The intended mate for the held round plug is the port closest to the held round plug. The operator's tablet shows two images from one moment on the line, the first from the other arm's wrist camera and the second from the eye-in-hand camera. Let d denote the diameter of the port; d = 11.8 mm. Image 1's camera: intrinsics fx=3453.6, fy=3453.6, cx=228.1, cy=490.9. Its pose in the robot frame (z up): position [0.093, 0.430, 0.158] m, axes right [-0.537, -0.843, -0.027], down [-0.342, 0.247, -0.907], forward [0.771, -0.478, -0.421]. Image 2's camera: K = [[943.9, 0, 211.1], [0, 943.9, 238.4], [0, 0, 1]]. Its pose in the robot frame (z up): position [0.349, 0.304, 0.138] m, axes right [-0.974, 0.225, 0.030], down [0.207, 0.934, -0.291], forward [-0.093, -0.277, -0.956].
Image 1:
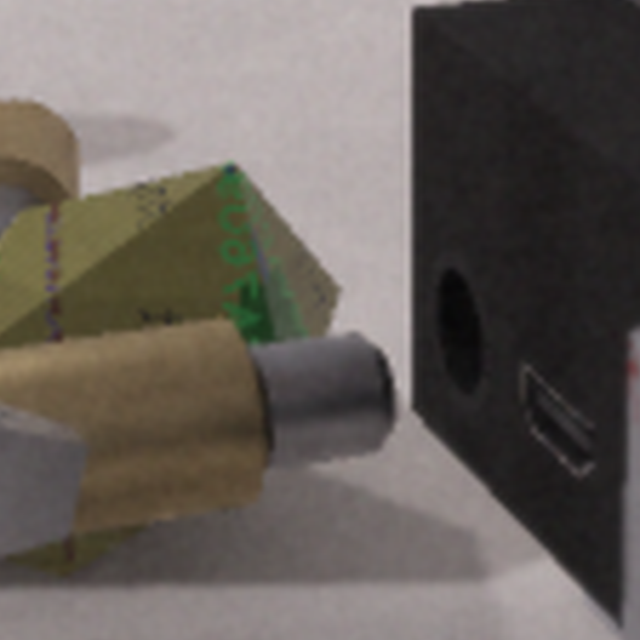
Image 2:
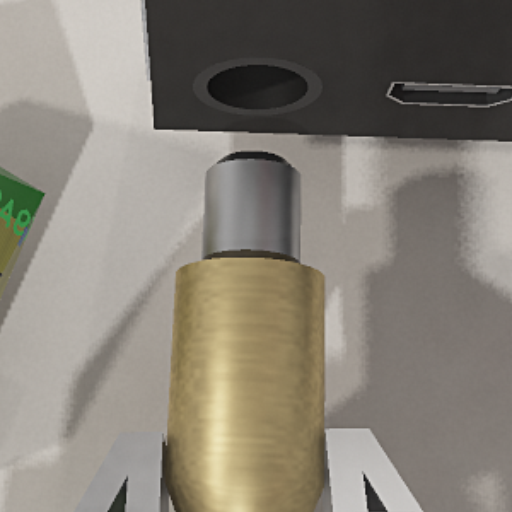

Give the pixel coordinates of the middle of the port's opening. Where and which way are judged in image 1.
(459, 331)
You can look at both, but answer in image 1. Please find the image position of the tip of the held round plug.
(382, 390)
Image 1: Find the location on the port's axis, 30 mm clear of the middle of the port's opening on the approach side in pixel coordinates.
(145, 379)
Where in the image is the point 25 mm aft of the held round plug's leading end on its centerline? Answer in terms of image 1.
(118, 430)
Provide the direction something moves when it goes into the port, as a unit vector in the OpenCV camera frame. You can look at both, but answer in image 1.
[0.95, -0.15, 0.27]
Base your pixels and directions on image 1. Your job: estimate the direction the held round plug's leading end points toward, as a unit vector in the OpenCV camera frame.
[0.96, -0.15, 0.25]
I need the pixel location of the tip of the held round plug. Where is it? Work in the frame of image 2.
(253, 163)
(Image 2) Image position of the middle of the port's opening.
(257, 88)
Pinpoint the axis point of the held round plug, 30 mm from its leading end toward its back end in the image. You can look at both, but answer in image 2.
(245, 419)
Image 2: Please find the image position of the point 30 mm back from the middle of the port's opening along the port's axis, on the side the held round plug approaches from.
(254, 343)
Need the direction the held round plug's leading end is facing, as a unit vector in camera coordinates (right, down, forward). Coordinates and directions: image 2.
[0.04, -0.96, 0.29]
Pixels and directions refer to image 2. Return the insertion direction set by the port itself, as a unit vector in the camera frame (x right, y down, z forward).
[0.02, -0.96, 0.29]
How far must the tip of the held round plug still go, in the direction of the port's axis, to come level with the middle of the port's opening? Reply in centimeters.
0.8 cm
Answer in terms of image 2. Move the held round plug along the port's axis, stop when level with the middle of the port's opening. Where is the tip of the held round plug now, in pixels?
(254, 105)
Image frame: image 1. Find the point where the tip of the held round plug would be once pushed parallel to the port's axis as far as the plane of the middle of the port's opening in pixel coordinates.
(459, 378)
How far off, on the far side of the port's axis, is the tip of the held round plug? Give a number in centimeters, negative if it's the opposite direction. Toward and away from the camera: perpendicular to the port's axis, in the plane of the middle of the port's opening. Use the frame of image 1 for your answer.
0.2
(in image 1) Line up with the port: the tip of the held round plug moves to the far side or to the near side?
near side
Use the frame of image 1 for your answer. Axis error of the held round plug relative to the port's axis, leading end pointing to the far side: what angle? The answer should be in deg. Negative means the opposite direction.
-1
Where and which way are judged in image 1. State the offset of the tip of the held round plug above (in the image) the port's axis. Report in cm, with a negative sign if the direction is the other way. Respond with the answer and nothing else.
-0.4
